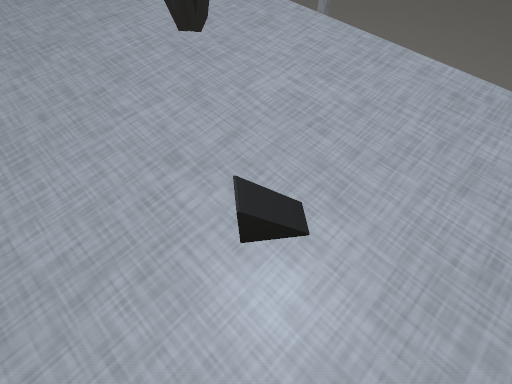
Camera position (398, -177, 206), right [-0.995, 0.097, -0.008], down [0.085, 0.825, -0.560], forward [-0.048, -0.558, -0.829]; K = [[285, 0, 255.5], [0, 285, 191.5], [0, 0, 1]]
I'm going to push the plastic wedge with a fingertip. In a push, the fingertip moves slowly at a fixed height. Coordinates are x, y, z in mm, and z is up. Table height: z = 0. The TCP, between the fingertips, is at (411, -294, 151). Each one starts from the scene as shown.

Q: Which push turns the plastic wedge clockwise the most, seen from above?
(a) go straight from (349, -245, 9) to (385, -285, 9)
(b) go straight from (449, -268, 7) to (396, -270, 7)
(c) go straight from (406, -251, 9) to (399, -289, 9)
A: (c)
